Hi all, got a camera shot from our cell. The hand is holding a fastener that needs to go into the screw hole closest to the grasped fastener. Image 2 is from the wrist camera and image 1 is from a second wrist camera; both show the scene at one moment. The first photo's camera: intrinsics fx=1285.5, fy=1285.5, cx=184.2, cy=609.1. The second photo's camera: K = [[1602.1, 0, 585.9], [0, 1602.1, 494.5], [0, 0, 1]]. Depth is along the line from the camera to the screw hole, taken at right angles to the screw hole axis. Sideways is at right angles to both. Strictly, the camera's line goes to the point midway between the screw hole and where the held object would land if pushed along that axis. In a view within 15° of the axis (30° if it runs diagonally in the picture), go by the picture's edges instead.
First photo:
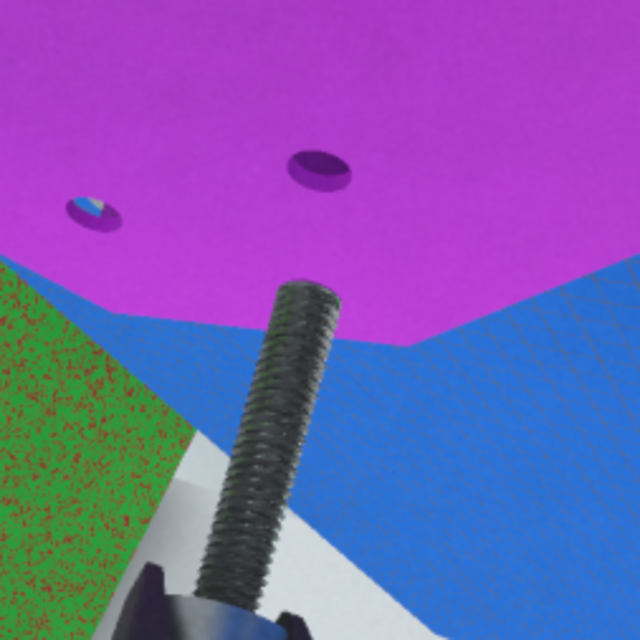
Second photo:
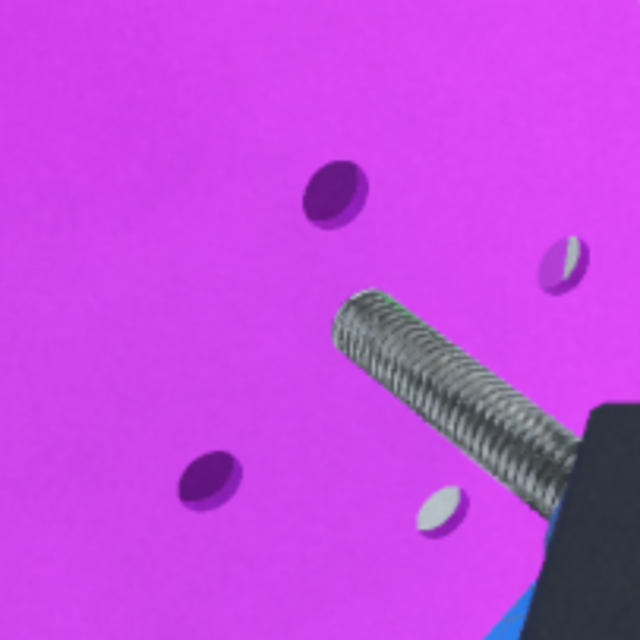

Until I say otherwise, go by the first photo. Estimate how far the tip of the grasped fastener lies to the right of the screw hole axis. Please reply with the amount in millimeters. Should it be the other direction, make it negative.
2.6
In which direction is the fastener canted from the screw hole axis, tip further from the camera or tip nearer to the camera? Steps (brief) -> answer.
If it were straight, the fastener would be seen about 61° from end-on
It's seen about 63° from end-on
Its back end leans 63 - 61 = 2° further from the camera, so its tip points nearer to the camera
So: Nearer
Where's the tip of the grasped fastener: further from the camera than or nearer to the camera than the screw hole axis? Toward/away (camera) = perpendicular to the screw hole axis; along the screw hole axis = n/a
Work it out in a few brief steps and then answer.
The first photo: tip at [310, 295], screw hole at [319, 171]
The second photo: tip at [361, 321], screw hole at [336, 195]
Let g be the gap along the axis, d the offset away from the first photo's camera, and s the offset to the right in the first photo
s ≈ 2.6 mm
In the first photo it looks 13.4 mm out along the axis: 0.83 g + 0.56 d - 0.01 s = 13.4
In the second photo it looks 8.5 mm across the axis (down is positive): -0.94 d - 0.34 s = 8.5
Solving: g = 22.9 mm, d = -10.0 mm
So: Nearer
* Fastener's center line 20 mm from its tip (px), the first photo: [266, 453]
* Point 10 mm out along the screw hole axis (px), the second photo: [381, 231]
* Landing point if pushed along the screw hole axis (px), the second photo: [256, 229]
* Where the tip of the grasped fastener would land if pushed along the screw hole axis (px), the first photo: [351, 128]
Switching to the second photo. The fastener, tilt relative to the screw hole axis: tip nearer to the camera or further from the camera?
Nearer
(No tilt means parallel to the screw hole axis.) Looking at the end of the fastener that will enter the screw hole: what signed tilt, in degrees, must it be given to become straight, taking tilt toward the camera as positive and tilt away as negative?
-2°
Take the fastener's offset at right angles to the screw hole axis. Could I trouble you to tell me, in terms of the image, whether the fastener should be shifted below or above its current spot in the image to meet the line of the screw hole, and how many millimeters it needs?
Above, 8.7 mm
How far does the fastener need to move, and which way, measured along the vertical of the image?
8.7 mm toward the top
